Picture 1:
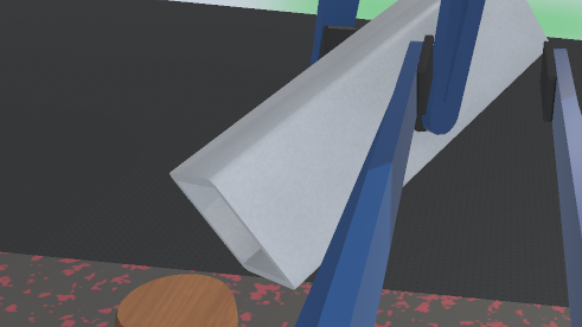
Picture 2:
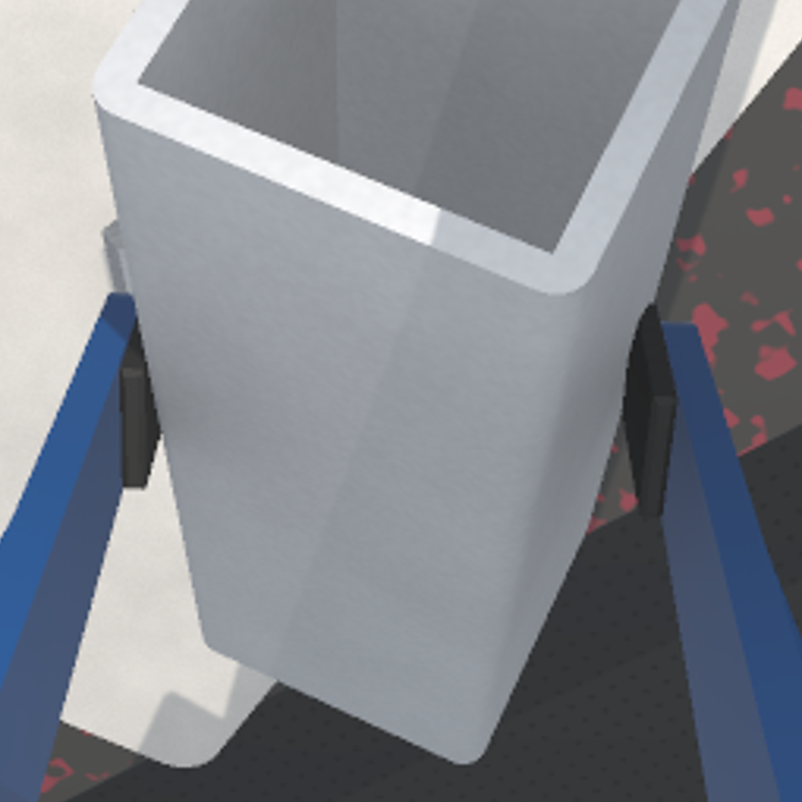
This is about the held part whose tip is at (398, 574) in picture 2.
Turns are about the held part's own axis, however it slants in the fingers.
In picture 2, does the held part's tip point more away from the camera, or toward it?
away
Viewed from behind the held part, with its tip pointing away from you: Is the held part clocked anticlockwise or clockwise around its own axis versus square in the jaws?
clockwise
